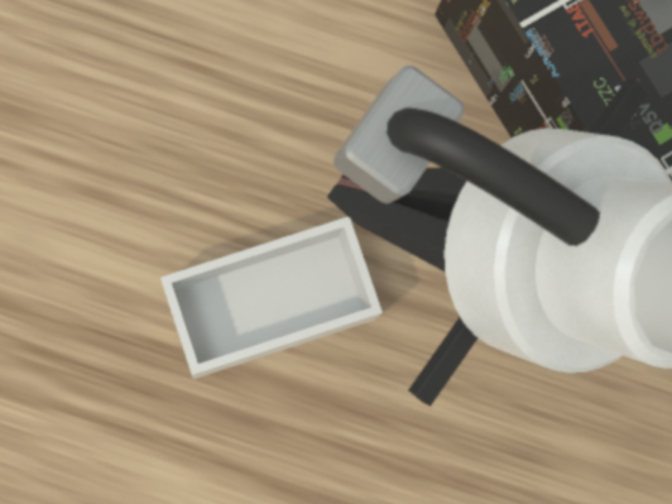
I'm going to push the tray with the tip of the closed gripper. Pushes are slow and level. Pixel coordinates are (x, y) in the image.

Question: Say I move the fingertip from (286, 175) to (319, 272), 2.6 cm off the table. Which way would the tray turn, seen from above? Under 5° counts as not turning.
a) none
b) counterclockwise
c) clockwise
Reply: c
